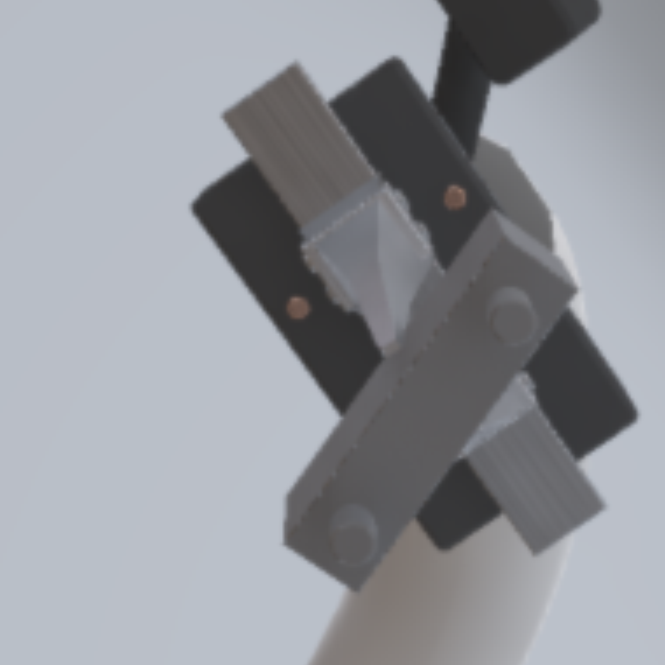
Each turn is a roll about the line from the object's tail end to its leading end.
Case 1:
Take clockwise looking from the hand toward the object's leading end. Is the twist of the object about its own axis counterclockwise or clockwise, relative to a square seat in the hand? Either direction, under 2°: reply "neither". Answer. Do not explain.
Clockwise
